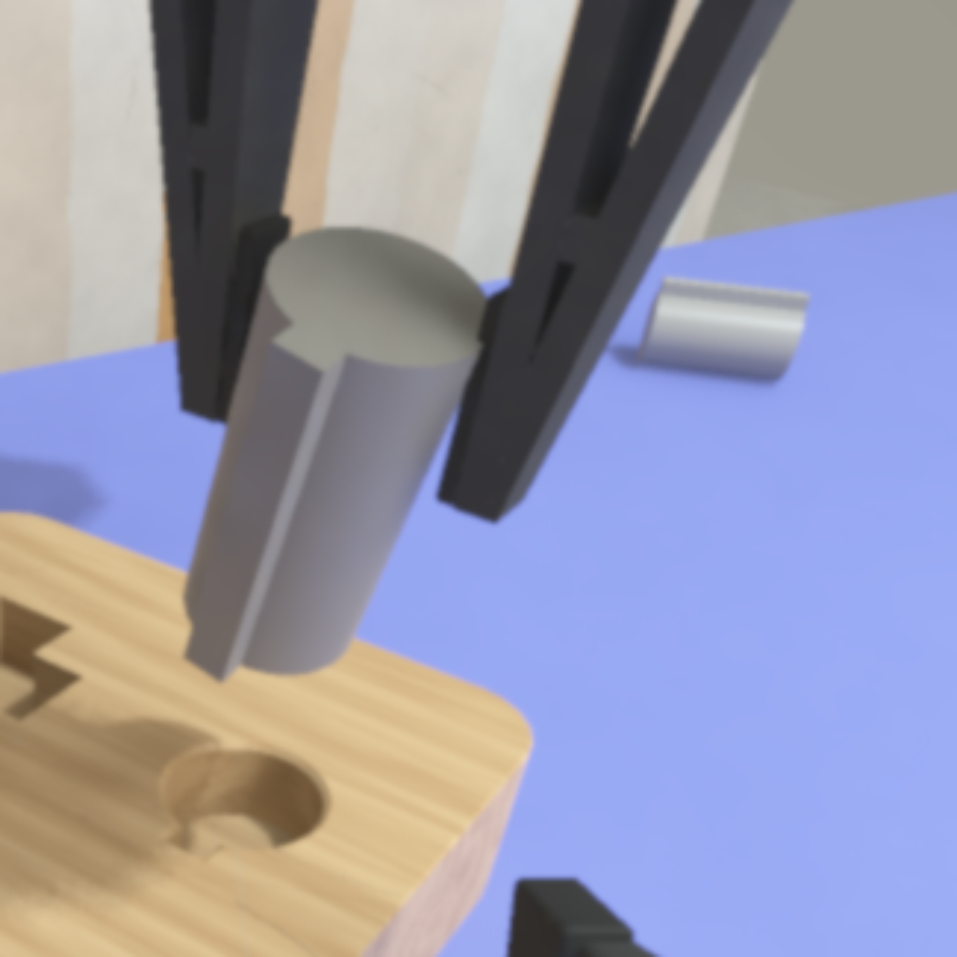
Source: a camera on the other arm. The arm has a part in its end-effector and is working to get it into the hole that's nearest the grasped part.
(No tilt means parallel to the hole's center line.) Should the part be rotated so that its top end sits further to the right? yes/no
no
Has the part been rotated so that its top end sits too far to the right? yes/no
yes
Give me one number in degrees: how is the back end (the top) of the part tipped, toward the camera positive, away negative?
+15°
